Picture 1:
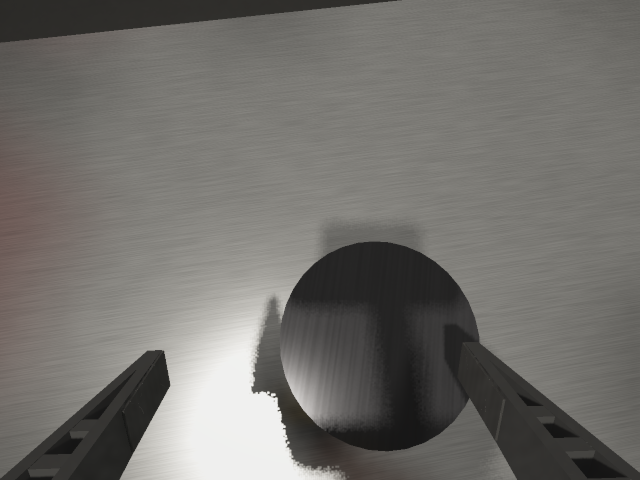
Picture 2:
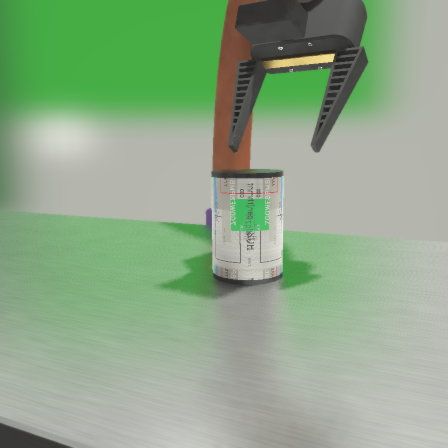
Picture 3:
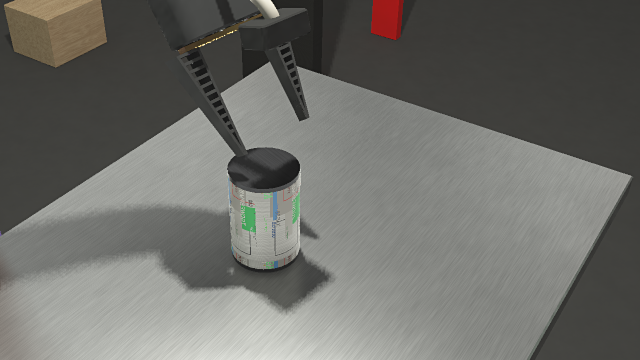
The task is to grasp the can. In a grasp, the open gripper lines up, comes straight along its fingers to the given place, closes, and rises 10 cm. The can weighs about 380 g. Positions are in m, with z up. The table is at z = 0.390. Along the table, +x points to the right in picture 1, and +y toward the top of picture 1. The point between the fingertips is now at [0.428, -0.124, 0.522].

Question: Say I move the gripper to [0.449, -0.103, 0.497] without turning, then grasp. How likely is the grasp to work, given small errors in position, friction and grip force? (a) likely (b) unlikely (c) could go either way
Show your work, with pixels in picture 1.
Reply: Open fingertips: [259, 303] and [481, 298]
Their height above the table: 0.107 m
Way in: clear.
The fingers overlap it by 0.008 m from their tips.
Width at the pads: 0.072 m
Once gripped, the pads press on it about 5° from head-on.
Weight: about 380 g
Center of mass: [360, 338]
The pads can hold that.
Answer: a
